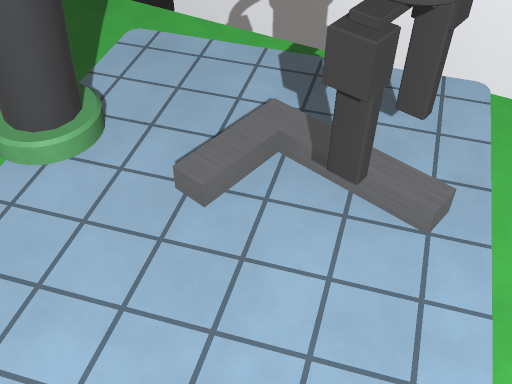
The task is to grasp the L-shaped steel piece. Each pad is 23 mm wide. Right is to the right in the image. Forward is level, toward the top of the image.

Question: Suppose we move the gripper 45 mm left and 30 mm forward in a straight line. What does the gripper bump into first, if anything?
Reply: Nothing
